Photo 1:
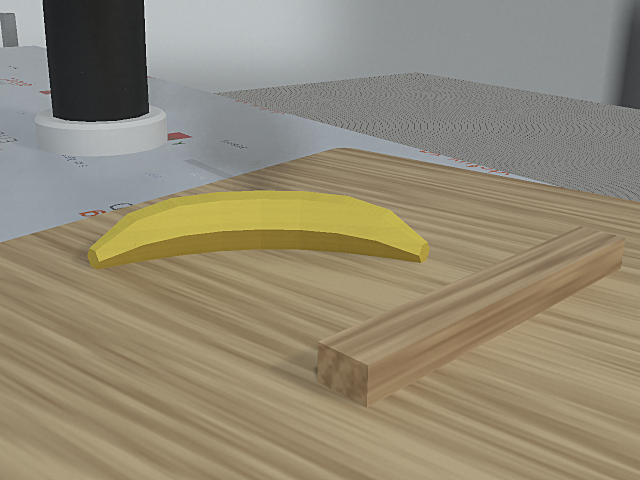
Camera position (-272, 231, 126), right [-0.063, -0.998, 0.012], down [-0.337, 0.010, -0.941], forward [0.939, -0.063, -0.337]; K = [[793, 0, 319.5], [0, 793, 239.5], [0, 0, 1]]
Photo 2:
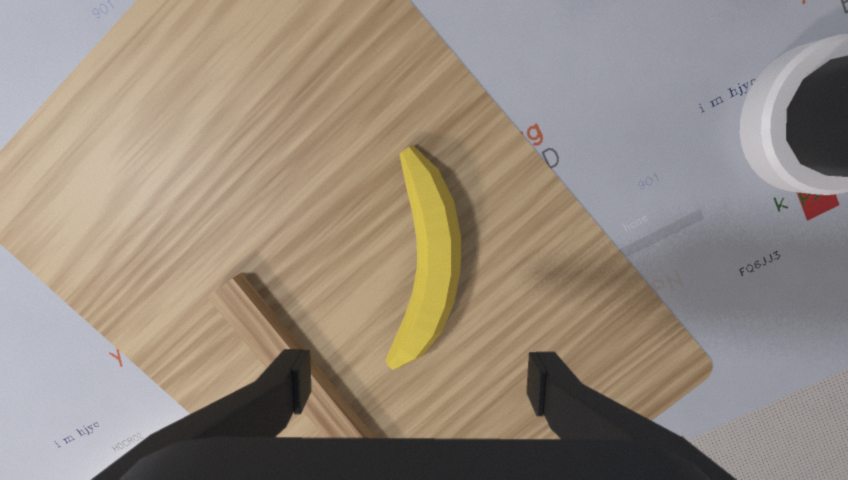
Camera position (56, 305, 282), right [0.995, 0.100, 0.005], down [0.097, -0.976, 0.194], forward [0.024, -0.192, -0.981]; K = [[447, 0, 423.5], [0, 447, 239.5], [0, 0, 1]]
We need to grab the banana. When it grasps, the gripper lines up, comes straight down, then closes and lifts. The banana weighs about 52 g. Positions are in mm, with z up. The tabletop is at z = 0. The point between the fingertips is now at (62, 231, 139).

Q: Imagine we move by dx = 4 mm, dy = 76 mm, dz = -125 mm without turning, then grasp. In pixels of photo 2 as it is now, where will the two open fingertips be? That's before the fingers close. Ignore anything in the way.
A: (376, 150) and (503, 151)

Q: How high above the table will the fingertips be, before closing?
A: 13 mm

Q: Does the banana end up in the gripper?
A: No.

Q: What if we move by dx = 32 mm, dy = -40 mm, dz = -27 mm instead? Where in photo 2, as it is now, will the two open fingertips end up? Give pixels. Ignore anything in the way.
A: (397, 432) and (573, 433)

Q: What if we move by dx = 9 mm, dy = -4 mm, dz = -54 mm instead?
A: (358, 324) and (519, 326)
